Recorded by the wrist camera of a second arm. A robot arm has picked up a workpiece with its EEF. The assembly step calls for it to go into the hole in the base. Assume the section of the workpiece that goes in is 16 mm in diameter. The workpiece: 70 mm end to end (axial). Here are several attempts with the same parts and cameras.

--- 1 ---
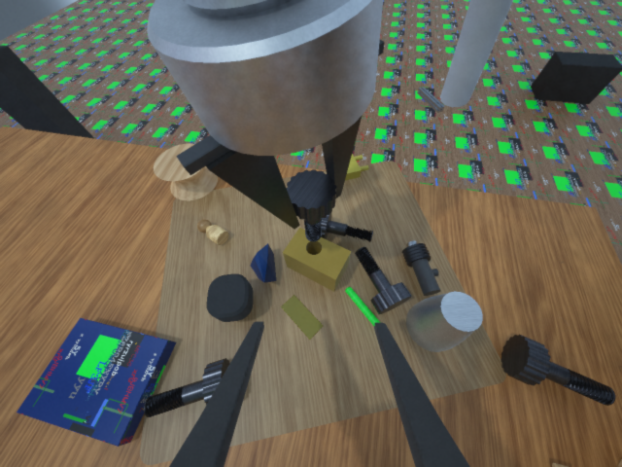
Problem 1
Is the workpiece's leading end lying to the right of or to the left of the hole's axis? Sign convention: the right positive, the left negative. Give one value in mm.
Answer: 0

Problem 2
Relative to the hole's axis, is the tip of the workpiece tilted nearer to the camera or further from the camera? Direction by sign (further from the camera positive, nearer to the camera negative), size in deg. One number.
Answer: 0
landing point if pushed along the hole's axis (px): (314, 247)
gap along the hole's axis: 26 mm

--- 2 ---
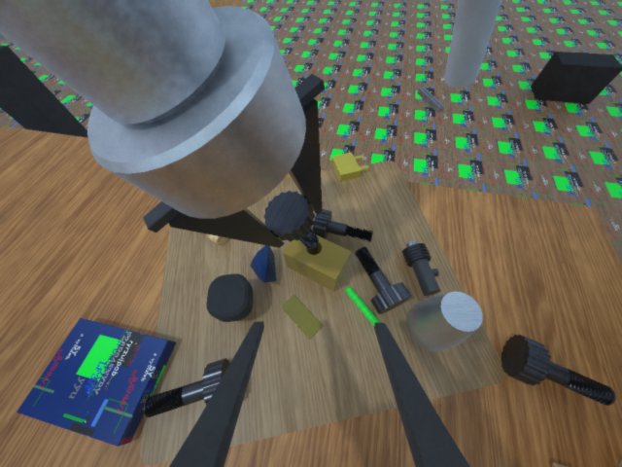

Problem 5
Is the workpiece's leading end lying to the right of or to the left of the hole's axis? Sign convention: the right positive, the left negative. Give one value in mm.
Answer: -2

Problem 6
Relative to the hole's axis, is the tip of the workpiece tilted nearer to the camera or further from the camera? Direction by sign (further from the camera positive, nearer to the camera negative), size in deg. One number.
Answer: 8
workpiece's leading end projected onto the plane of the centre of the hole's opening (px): (311, 247)
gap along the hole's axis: 14 mm

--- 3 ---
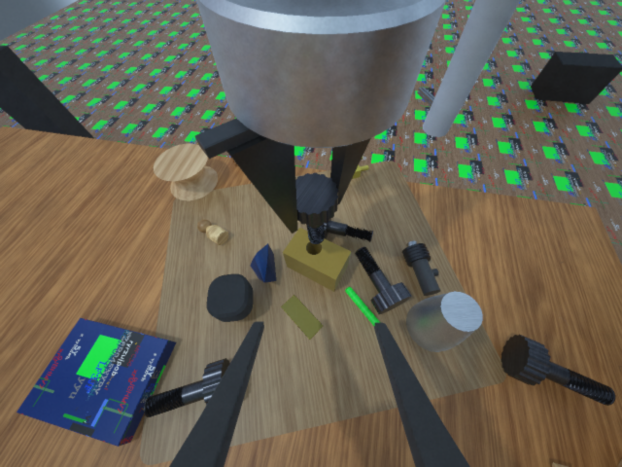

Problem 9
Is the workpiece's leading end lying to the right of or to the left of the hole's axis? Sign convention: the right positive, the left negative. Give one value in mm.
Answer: 3

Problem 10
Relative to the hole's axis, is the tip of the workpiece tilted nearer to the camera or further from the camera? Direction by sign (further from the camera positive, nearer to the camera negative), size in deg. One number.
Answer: 2
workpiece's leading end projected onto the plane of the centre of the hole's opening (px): (316, 250)
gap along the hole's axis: 28 mm
